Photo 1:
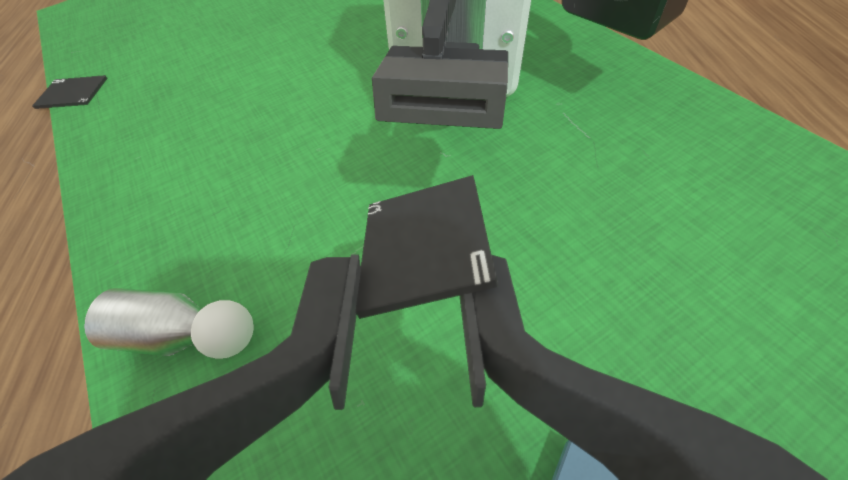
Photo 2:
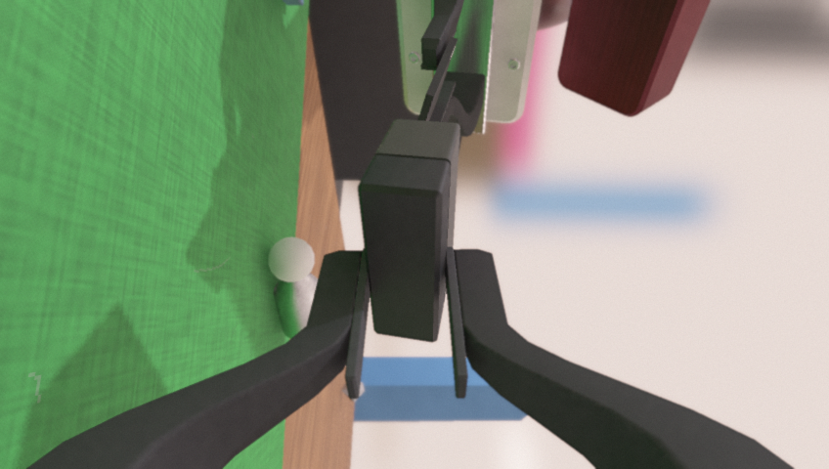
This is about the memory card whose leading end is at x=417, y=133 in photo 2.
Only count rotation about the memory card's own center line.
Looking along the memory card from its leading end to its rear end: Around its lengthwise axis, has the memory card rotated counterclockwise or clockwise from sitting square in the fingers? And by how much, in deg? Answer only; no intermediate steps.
Clockwise, 17°

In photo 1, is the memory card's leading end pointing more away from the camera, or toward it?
Away

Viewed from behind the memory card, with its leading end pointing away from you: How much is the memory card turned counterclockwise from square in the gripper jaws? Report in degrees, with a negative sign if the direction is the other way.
17

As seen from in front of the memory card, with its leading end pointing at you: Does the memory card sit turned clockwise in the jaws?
Yes

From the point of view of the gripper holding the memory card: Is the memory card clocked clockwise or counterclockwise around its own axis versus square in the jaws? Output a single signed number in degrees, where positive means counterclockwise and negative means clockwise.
17
